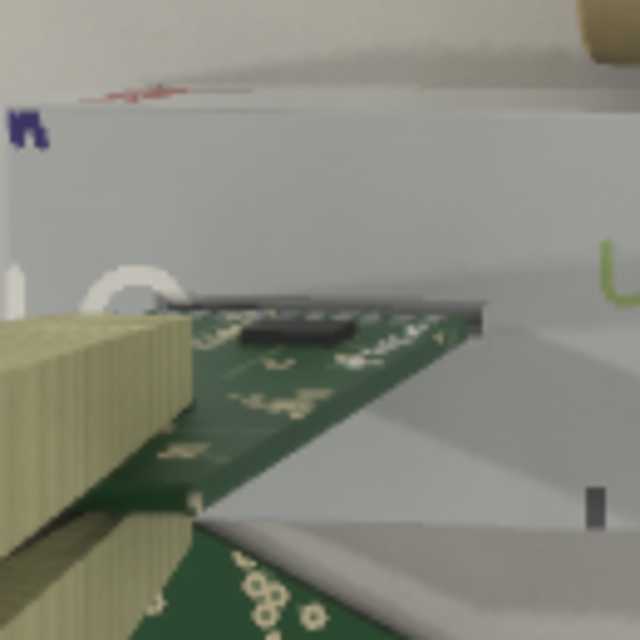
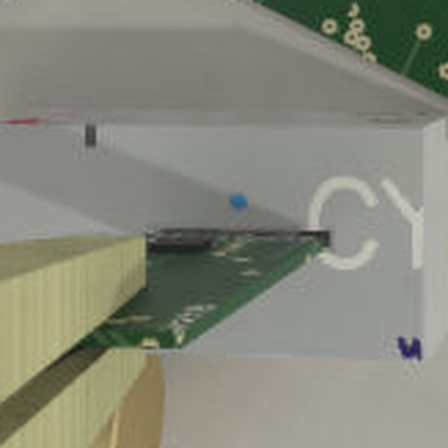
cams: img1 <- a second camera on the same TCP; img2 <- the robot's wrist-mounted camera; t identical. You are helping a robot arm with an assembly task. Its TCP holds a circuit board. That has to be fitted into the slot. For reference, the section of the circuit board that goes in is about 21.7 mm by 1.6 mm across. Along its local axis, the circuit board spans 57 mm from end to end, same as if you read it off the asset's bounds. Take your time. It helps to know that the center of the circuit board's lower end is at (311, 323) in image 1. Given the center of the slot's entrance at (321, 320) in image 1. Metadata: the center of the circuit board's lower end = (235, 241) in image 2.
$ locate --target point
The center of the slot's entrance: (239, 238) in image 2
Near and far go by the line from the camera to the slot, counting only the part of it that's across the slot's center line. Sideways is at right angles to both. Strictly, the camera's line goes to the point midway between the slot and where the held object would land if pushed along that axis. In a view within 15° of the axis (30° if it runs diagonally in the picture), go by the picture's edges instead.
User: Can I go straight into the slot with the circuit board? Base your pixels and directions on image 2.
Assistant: Yes. It's lined up and straight, so slide it straight in.
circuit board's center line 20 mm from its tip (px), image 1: (217, 370)
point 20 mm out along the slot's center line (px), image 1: (230, 367)
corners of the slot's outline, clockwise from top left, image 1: (165, 302), (480, 309), (480, 339), (165, 331)
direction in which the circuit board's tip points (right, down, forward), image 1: [0.15, 0.00, 0.99]
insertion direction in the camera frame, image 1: [0.15, 0.00, 0.99]
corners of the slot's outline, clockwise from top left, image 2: (151, 228), (328, 231), (328, 248), (151, 244)
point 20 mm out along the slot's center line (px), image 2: (190, 263)
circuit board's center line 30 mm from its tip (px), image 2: (156, 283)
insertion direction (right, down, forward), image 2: [0.15, 0.00, 0.99]
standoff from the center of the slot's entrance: 2.2 mm
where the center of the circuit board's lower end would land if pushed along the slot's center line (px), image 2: (240, 239)
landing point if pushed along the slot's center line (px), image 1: (320, 318)
